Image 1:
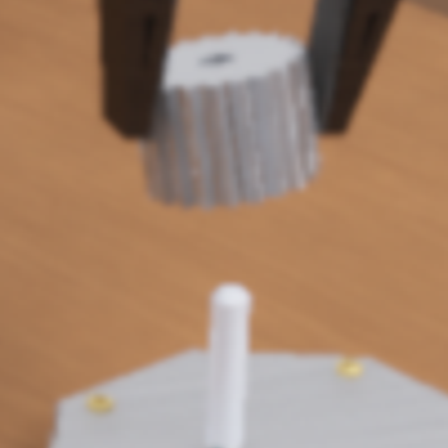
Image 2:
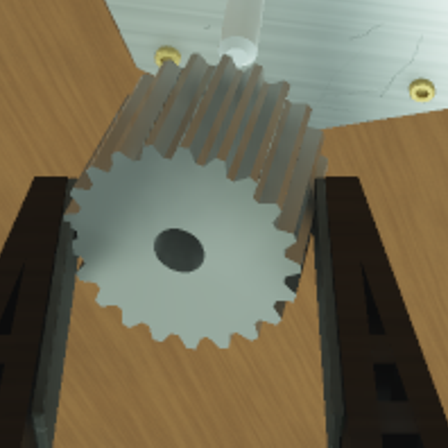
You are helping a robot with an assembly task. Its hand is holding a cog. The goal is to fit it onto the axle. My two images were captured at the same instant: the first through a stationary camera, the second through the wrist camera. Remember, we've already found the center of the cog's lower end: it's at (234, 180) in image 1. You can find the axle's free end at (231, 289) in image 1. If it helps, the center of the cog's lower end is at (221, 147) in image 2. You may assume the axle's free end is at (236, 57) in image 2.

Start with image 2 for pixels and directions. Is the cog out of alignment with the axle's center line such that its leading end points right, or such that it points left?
right
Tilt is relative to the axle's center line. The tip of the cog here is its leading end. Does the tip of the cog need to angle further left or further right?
Further left
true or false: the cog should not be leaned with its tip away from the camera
true
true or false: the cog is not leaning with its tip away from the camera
false
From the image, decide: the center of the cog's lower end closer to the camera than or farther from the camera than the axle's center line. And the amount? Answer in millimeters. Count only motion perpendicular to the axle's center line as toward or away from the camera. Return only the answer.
closer, 1 mm
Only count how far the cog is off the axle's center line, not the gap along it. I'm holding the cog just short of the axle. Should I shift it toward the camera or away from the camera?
I should shift it away from the camera.
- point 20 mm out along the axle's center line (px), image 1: (236, 177)
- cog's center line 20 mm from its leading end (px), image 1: (216, 61)
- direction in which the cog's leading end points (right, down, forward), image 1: [0.13, 0.90, 0.41]
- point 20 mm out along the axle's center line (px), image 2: (220, 158)
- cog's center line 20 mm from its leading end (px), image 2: (179, 249)
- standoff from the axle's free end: 19 mm
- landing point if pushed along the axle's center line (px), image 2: (237, 51)
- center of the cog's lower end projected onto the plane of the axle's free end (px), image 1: (228, 287)
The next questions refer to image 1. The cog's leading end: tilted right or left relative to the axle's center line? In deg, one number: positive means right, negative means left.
11
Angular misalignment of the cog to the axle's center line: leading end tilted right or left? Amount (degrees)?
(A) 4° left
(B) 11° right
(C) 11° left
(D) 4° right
B
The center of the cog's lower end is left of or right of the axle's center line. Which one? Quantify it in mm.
0 mm
